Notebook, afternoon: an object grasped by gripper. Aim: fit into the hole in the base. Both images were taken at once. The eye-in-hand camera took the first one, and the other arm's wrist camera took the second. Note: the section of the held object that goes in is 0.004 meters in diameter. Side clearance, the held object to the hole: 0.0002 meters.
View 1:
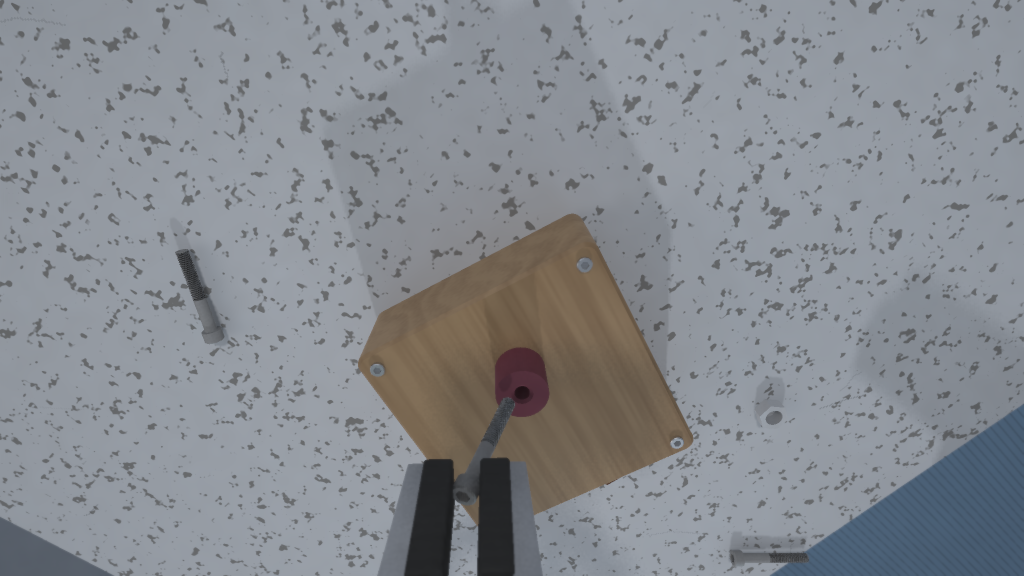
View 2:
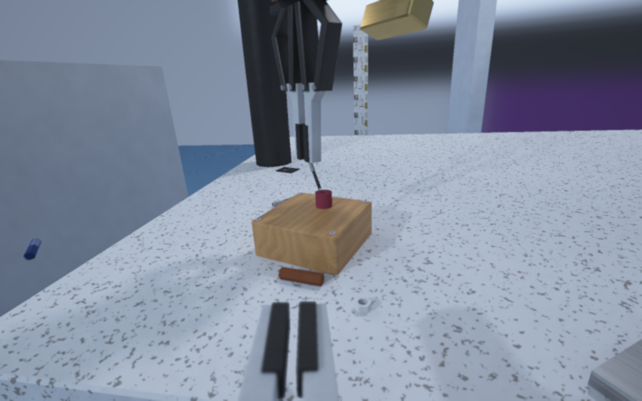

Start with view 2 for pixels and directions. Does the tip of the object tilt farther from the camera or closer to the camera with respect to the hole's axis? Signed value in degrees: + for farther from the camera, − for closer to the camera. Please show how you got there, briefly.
If it were straight, the object would be seen about 72° from end-on
It's seen about 85° from end-on
Its tail end leans 85 - 72 = 13° farther from the camera, so its tip points closer to the camera
Answer: -13
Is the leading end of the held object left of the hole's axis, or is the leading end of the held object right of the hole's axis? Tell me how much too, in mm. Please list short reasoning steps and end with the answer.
Tip at [319, 188], hole at [323, 192]
Gap along the axis ≈ 2.2 mm
Pushed straight in, it lands at [320, 191]
Its miss has a component of 3.4 px left
Scale that way ≈ 1.13 px/mm
Offset = 3.4 / 1.13 = 3.0 mm
Answer: 3.0 mm left
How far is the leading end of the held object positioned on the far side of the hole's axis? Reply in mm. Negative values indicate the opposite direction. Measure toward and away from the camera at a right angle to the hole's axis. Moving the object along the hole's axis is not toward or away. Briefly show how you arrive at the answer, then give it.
View 2: tip at [319, 188], hole at [323, 192]
View 1: tip at [508, 402], hole at [522, 394]
Let g be the gap along the axis, d the offset away from view 2's camera, and s the offset to the right in view 2
s ≈ -3.0 mm
In view 2 it looks 2.9 mm out along the axis: 0.95 g + 0.33 d = 2.9
In view 1 it looks -3.9 mm across the axis (right is positive): -0.79 d + 0.62 s = -3.9
Solving: g = 2.2 mm, d = 2.6 mm
Answer: +2.6
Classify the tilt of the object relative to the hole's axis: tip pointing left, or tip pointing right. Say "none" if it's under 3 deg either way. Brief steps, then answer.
Tip at [319, 188]
20 mm back along its center line: [312, 167]
If it were straight, that would be at [318, 166]
The difference has a component of 6.7 px left
At about 1.15 px/mm, that's 6.7 / 1.15 = 5.8 mm
Its tail end leans asin(5.8 / 20) = 17° that way, so its tip points right
Answer: Right
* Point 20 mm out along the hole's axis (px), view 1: [526, 440]
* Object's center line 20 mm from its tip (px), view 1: [482, 456]
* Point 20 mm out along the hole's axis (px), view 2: [322, 170]
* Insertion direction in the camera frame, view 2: [0.05, 0.94, 0.35]
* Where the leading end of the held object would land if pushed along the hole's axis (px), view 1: [508, 398]
